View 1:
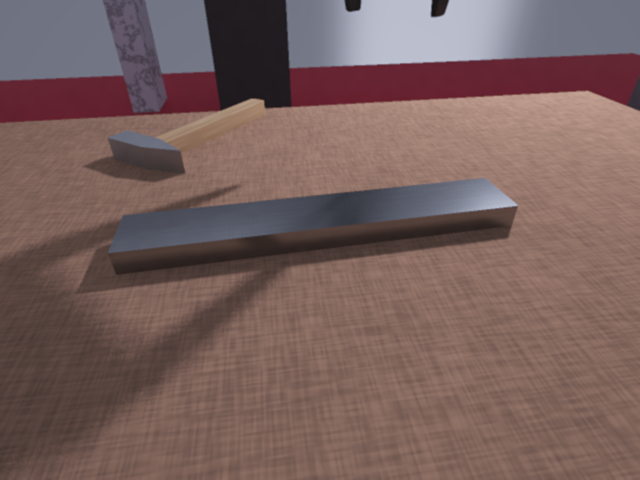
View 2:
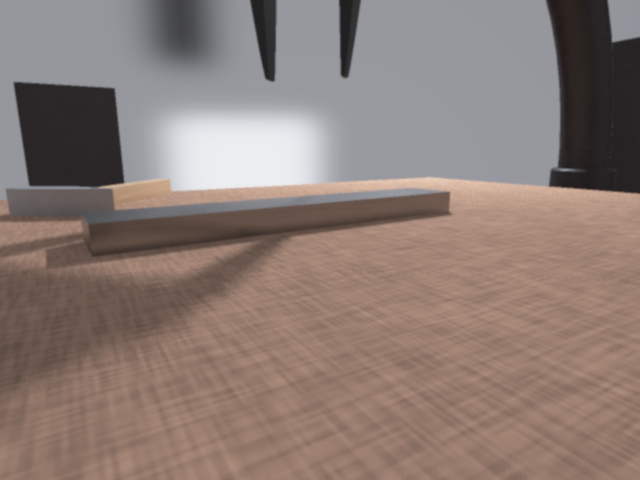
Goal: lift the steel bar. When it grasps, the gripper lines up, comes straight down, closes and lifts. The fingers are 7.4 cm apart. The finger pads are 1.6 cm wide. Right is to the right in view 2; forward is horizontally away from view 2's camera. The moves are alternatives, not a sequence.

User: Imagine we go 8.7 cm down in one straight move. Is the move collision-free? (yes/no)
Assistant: yes

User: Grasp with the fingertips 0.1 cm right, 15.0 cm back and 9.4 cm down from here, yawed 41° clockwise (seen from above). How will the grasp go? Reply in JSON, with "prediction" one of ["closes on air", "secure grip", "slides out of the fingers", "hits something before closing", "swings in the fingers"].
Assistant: {"prediction": "closes on air"}

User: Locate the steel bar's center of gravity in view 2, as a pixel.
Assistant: (299, 212)

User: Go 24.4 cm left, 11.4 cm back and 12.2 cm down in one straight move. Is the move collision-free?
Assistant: No.

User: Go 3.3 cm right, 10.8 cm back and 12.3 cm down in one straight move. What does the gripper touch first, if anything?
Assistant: The steel bar
